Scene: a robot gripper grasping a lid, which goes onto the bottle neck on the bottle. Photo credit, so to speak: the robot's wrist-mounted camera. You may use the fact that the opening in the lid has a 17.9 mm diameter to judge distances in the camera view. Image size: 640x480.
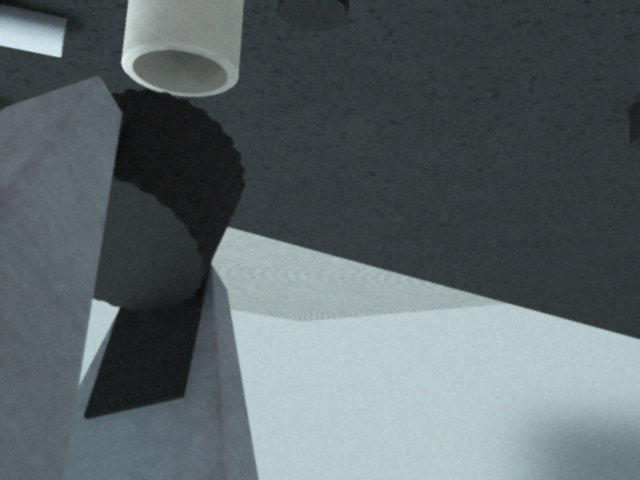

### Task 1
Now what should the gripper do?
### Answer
Swing the lid's rear end 17° right and 30° to the far side, pivoting on its leading end. Move the lid 1 mm right and 1 mm to the near side. Then push it straight on.
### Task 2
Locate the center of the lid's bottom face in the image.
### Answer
[164, 161]
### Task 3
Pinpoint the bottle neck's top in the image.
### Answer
[180, 73]
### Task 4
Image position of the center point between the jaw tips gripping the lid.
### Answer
[129, 202]
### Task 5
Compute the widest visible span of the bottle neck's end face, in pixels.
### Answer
117 px
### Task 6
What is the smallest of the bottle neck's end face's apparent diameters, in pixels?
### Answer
51 px
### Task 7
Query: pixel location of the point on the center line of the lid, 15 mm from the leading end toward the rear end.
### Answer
[121, 232]
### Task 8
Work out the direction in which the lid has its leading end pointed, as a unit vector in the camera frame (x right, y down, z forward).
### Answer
[0.21, -0.67, 0.71]
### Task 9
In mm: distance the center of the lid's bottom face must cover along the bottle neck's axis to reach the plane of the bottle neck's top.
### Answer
14 mm
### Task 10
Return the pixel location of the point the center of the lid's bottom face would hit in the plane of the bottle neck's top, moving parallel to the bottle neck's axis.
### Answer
[172, 74]
